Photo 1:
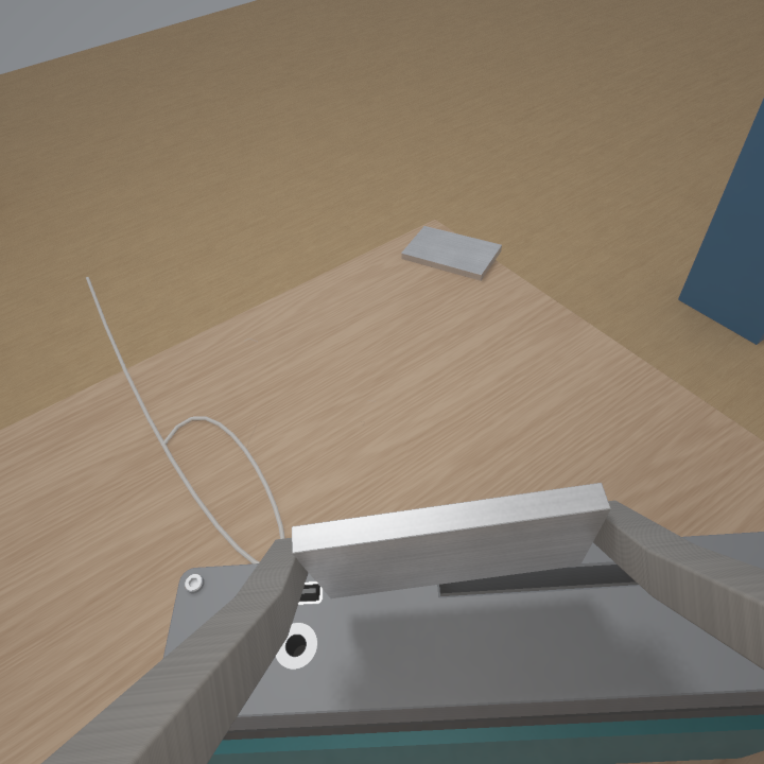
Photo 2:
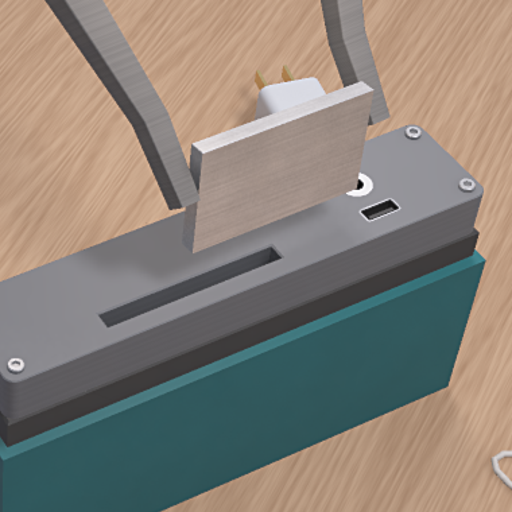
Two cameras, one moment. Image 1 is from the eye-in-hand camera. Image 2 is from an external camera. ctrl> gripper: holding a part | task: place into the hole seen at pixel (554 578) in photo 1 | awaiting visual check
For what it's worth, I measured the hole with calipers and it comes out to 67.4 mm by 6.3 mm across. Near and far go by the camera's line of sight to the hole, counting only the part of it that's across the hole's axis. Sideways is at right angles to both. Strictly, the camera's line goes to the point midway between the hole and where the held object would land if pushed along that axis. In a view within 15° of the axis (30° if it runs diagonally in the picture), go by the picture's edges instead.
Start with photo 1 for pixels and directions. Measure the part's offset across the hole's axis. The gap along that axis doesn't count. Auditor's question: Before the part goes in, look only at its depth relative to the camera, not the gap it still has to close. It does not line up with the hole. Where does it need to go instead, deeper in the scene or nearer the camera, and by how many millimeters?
Deeper in the scene, 13.7 mm
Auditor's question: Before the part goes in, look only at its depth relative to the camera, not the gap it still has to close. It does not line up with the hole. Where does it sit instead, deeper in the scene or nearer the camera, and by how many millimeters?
Nearer the camera, 13.7 mm
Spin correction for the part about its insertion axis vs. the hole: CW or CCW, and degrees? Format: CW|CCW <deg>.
CW 3
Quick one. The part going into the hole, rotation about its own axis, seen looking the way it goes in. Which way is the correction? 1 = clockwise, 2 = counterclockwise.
1
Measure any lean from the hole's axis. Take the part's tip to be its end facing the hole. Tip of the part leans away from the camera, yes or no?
Yes
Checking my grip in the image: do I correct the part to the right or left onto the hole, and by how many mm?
Right, 27.4 mm
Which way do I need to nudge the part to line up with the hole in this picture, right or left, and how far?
Right, 27.4 mm
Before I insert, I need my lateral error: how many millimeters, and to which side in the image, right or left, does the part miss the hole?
27.4 mm, left
